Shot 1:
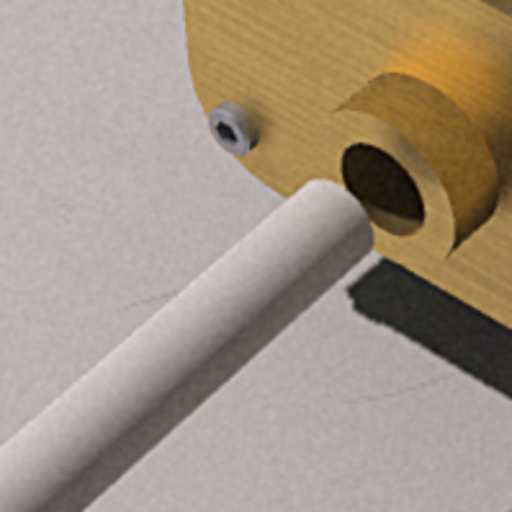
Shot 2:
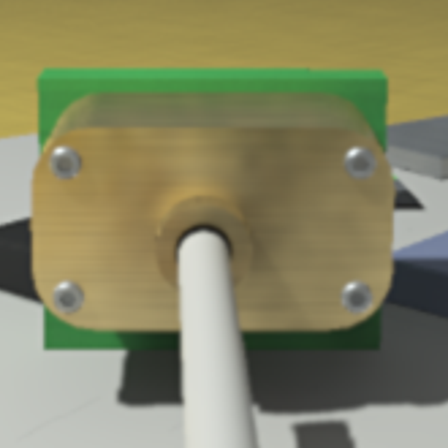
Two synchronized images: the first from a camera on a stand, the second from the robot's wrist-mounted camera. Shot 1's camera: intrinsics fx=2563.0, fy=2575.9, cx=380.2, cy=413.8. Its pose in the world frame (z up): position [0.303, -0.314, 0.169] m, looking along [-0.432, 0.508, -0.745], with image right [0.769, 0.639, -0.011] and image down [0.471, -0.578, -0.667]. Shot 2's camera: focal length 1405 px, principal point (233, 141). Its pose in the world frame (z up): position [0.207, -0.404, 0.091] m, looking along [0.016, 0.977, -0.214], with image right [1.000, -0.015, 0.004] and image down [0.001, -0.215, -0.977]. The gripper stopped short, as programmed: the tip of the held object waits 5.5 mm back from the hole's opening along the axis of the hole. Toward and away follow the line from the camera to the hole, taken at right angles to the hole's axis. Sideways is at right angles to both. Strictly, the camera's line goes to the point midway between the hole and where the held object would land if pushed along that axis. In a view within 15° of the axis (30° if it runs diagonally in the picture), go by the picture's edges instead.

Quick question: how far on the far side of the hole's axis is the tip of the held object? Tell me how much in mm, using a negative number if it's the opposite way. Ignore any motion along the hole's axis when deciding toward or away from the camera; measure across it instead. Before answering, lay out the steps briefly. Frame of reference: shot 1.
Shot 1: tip at (337, 218), hole at (382, 190)
Shot 2: tip at (203, 256), hole at (203, 251)
Let g be the gap along the axis, d the offset away from shot 1's camera, and s the offset downward in shot 1
s ≈ -0.5 mm
In shot 1 it looks 4.1 mm out along the axis: 0.83 g + 0.56 d = 4.1
In shot 2 it looks 0.7 mm out along the axis: 0.29 g + 0.8 d + 0.53 s = 0.7
Solving: g = 5.5 mm, d = -0.8 mm
Final answer: -0.8

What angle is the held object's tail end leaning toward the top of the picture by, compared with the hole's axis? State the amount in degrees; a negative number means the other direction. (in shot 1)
-1

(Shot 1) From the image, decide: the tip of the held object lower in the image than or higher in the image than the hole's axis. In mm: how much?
0.5 mm higher

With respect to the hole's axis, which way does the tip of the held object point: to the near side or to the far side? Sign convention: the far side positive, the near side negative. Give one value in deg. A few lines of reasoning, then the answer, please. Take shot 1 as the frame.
Tip at (337, 218)
30 mm back along its center line: (78, 447)
If it were straight, that would be at (68, 444)
The difference has a component of 4.7 px to the near side
At about 5.88 px/mm, that's 4.7 / 5.88 = 0.8 mm
Its tail end leans asin(0.8 / 30) = 2° that way, so its tip points to the far side
Final answer: 2
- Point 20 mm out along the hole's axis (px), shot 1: (213, 332)
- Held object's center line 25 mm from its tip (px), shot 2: (209, 311)
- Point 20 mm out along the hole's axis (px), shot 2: (203, 294)
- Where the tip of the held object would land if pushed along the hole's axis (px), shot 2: (203, 245)
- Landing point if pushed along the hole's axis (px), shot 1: (382, 181)
